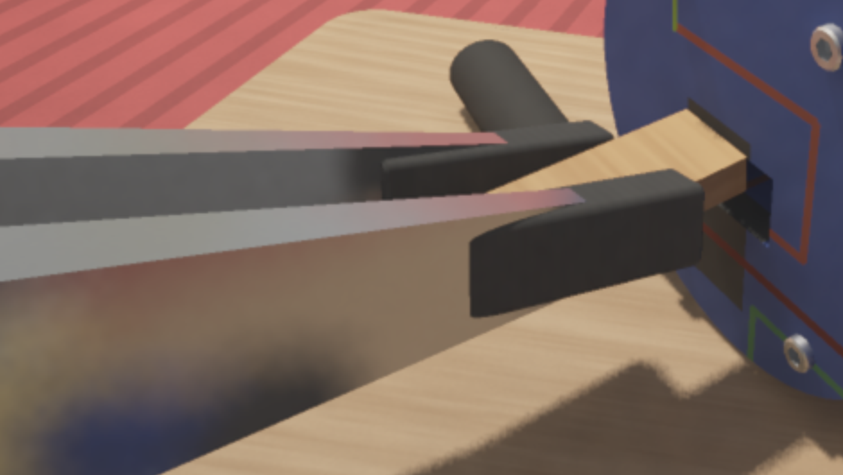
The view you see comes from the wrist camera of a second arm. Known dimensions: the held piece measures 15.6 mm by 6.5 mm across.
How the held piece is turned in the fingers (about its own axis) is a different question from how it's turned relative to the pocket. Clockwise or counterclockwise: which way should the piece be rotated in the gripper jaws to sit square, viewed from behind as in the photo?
Counterclockwise
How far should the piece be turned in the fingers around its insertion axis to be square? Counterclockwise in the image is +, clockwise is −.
14°
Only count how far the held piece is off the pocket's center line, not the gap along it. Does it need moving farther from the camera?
Yes.
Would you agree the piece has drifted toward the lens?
Yes
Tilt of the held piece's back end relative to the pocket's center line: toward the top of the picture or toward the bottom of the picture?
Down
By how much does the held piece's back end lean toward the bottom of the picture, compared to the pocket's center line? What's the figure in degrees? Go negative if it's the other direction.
+3
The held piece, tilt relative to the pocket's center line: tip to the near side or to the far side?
Near side
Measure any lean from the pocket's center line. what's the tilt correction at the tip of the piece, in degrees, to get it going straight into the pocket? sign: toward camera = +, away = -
-2°
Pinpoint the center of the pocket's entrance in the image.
(726, 178)
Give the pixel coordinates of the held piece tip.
(717, 148)
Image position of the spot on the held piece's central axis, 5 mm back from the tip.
(690, 160)
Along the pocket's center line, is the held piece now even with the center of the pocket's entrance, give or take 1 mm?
Yes
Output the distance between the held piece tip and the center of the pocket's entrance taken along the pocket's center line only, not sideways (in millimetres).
0 mm
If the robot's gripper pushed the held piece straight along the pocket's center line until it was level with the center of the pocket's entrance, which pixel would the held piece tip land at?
(718, 147)
